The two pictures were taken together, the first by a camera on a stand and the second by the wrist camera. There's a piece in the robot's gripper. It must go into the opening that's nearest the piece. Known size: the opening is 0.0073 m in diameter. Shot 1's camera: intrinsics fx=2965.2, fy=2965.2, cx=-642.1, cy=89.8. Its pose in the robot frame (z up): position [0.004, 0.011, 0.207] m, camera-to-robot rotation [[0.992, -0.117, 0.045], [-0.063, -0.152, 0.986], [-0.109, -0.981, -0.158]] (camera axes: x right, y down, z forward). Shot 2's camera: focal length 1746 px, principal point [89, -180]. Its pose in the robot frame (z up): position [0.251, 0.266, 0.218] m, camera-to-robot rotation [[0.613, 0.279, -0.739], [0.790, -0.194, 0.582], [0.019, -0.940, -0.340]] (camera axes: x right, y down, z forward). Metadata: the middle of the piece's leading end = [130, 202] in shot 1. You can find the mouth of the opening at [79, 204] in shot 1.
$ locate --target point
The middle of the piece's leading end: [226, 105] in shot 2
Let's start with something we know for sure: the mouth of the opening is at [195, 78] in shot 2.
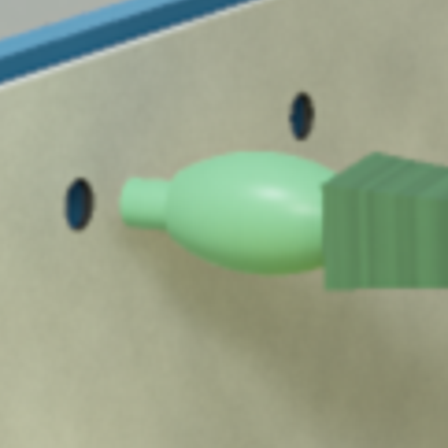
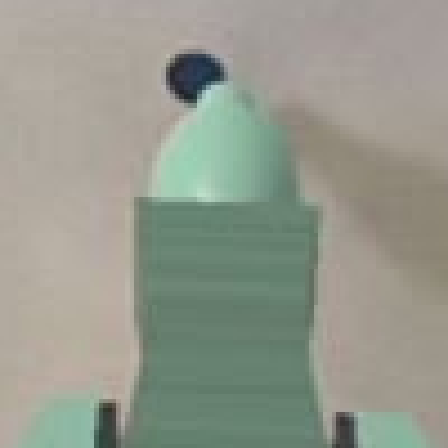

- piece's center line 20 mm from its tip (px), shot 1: [277, 214]
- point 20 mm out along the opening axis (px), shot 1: [215, 214]
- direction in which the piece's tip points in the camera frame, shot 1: [-0.78, -0.05, 0.62]
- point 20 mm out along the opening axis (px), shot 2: [170, 165]
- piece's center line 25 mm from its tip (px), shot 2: [225, 234]
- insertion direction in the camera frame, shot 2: [0.19, -0.33, 0.92]
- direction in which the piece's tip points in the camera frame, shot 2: [0.08, -0.37, 0.93]
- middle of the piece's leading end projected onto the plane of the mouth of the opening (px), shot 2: [231, 85]
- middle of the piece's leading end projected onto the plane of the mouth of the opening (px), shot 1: [96, 200]

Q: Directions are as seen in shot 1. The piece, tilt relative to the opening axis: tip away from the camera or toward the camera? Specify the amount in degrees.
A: 7° toward

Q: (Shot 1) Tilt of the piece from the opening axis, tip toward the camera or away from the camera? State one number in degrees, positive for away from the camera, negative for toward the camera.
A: -7

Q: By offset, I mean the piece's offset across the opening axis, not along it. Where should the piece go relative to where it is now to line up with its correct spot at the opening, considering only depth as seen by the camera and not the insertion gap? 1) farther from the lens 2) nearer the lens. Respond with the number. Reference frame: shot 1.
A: 2

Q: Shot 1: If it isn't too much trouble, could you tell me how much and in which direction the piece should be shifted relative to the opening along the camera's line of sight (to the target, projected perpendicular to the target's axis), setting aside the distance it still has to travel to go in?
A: 4 mm toward the camera
